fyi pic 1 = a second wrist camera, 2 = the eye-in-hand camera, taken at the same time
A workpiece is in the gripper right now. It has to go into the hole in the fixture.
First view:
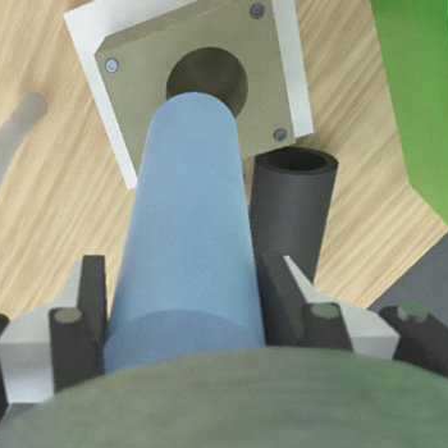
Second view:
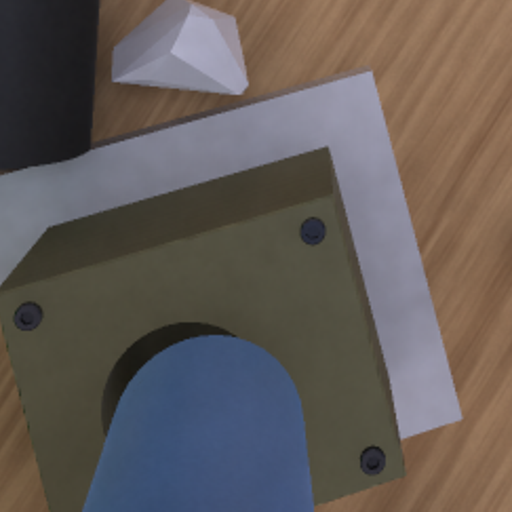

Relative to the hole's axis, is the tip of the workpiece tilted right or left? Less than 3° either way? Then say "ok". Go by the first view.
ok
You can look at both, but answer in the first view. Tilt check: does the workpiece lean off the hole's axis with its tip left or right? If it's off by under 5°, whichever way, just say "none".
none
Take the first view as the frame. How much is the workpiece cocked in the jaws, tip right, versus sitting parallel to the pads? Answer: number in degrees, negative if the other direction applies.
7
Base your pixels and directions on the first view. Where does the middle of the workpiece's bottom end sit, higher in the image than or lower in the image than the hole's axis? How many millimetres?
lower, 8.7 mm
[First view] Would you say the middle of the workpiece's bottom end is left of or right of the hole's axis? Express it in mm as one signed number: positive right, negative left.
-5.9
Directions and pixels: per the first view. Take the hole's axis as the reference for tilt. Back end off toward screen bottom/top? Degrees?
Toward screen bottom, 5°
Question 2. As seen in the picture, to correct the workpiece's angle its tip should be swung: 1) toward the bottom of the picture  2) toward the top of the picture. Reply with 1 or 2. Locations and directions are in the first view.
1
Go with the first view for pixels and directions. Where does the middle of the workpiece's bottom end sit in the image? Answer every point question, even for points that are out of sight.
(191, 137)
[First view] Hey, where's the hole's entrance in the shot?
(206, 91)
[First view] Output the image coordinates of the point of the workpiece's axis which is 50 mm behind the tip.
(188, 210)
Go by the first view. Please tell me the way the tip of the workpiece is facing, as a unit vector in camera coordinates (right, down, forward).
[0.12, -0.64, 0.76]
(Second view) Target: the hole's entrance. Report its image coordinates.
(186, 405)
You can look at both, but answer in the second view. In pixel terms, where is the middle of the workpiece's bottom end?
(208, 433)
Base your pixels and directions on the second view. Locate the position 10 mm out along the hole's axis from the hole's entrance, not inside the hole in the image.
(179, 431)
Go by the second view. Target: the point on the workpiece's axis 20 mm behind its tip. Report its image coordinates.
(202, 490)
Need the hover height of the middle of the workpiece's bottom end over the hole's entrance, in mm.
28.5 mm
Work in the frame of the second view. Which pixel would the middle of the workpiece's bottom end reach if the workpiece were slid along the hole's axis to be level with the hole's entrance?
(222, 360)
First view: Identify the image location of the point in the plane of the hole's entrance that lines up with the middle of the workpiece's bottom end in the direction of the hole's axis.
(189, 114)
